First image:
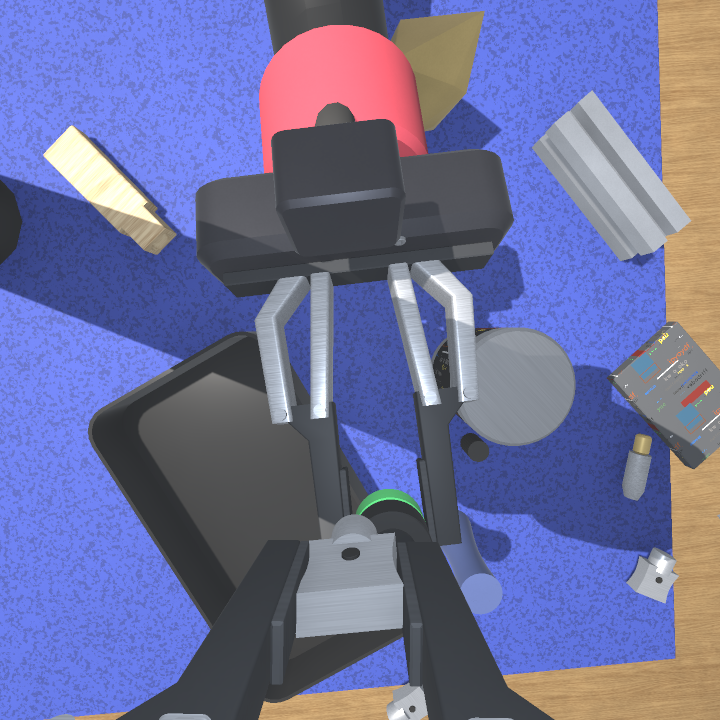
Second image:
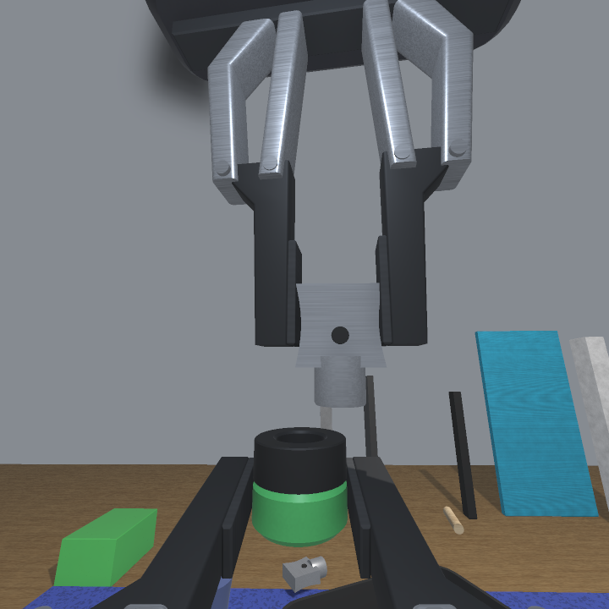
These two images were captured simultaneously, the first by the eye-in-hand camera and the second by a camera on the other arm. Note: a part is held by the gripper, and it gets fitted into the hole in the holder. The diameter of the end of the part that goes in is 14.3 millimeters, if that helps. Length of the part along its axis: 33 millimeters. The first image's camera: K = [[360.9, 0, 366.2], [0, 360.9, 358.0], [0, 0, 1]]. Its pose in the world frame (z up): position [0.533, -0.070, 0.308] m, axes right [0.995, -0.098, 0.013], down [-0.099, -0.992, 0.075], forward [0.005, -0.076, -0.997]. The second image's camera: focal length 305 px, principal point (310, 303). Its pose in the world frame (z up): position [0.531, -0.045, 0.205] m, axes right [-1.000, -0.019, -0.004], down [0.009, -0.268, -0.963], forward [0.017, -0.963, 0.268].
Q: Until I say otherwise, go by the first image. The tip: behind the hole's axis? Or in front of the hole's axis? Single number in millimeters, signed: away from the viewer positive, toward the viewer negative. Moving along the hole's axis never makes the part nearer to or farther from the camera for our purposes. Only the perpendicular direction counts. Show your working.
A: The first image: tip at (354, 536), hole at (393, 553)
The second image: tip at (340, 404), hole at (300, 436)
Let g be the gap along the axis, d the offset away from the first image's camera, and s the offset to the right in the first image
s ≈ -12.3 mm
In the first image it looks -5.9 mm out along the axis: 0.48 g + 0.88 d + 0.08 s = -5.9
In the second image it looks 8.0 mm out along the axis: 0.98 g + 0.21 d + 0.02 s = 8.0
Solving: g = 10.9 mm, d = -11.5 mm
Answer: -11.5
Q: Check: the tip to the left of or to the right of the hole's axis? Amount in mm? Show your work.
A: Tip at (354, 536), hole at (393, 553)
Gap along the axis ≈ 11.1 mm
Pushed straight in, it lands at (355, 520)
Its miss has a component of 35.8 px to the left
Scale that way ≈ 2.92 px/mm
Offset = 35.8 / 2.92 = 12.3 mm
Answer: left, 12.3 mm
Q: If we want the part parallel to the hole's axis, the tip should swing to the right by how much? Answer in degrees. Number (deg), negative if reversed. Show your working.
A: Tip at (354, 536)
30 mm back along its center line: (350, 600)
If it were straight, that would be at (350, 600)
The difference has a component of 0.0 px to the right
At about 4.38 px/mm, that's 0.0 / 4.38 = 0.0 mm
Its back end leans asin(0.0 / 30) = 0° that way
Answer: 0
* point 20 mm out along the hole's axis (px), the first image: (398, 590)
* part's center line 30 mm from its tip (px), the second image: (338, 298)
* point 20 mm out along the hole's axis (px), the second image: (300, 370)
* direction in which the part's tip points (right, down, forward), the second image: [0.00, 0.98, -0.19]
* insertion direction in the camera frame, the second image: [0.00, 0.98, -0.19]
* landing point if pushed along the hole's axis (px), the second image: (341, 447)
